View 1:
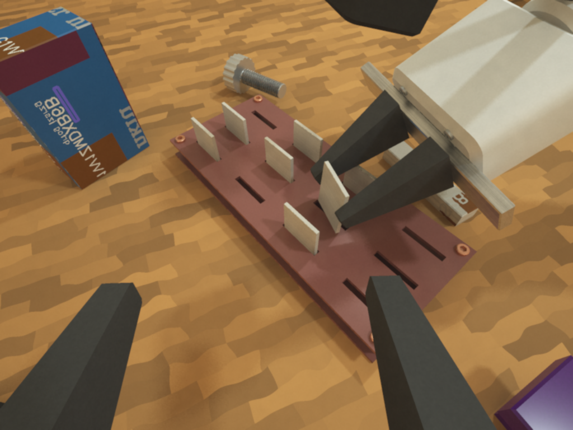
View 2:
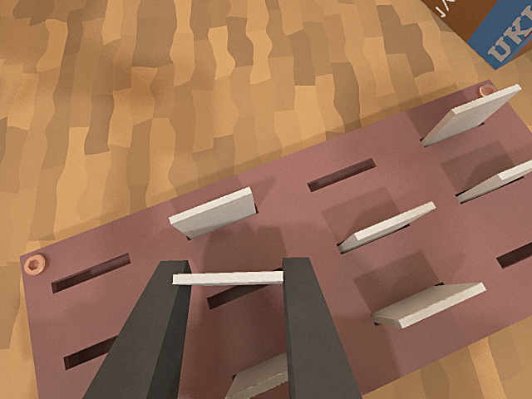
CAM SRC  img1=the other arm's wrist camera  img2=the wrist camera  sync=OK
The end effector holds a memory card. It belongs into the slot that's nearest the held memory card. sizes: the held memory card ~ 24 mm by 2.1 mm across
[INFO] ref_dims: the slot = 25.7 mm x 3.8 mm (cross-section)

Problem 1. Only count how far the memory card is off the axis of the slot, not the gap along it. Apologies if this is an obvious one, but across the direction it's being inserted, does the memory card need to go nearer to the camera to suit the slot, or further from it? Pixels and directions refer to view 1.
further
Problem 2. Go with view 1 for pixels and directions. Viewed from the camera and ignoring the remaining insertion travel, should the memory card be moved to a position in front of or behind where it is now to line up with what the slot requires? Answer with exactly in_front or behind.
behind
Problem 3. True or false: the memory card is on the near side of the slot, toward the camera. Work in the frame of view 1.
True
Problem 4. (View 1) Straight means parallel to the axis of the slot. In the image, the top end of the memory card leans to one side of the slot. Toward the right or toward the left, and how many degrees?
Toward the right, 2°
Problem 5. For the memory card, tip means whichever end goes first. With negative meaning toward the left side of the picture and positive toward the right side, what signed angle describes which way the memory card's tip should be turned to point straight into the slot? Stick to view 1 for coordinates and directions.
+2°
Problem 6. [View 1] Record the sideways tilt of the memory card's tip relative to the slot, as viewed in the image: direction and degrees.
Left, 2°
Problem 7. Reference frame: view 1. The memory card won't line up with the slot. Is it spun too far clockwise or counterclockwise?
It's spun 20° too far clockwise.
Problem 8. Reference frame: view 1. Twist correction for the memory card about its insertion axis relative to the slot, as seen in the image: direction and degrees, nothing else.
counterclockwise 20°
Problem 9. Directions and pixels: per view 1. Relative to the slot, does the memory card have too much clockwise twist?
Yes.
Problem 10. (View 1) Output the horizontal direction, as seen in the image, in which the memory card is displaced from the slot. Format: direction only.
left
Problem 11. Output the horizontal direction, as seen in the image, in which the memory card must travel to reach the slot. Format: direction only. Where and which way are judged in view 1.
right
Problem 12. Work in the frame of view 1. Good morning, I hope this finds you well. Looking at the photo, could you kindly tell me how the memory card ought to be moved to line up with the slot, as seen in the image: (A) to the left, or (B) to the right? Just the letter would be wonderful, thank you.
B
